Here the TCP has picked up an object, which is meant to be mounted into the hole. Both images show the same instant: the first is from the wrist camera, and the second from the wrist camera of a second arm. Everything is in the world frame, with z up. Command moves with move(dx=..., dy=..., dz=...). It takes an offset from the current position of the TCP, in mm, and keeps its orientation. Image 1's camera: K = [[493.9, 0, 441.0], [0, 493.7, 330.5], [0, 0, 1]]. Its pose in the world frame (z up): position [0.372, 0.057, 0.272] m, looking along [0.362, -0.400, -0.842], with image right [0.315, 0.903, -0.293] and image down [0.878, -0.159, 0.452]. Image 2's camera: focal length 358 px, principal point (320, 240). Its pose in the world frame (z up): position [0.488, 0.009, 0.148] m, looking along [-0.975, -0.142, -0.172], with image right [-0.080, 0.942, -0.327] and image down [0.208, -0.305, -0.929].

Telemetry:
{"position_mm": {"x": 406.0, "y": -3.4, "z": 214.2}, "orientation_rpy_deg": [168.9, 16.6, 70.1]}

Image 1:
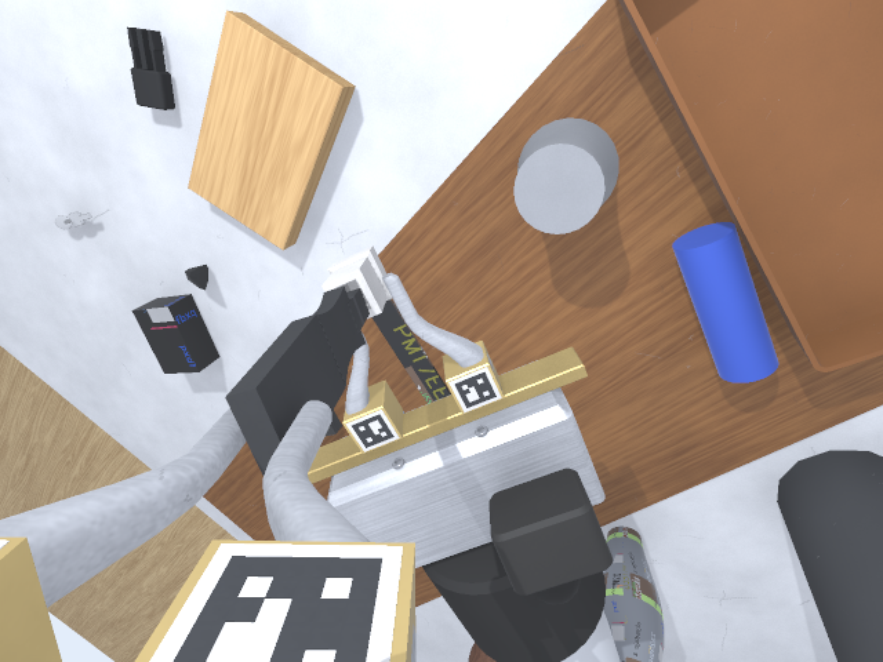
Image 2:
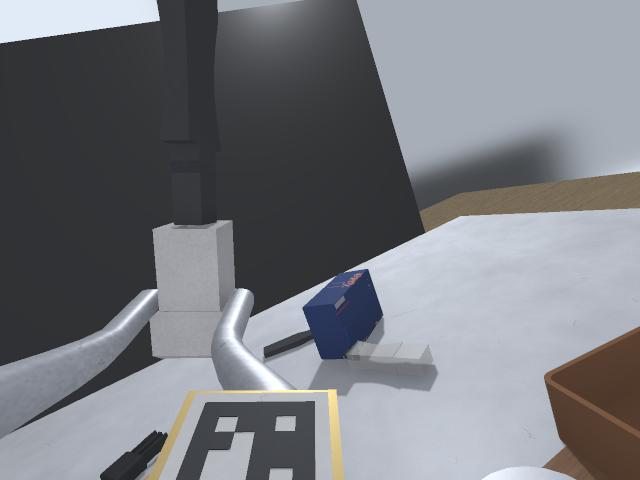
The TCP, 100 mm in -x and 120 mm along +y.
move(dx=-100.0, dy=120.0, dz=0.0)
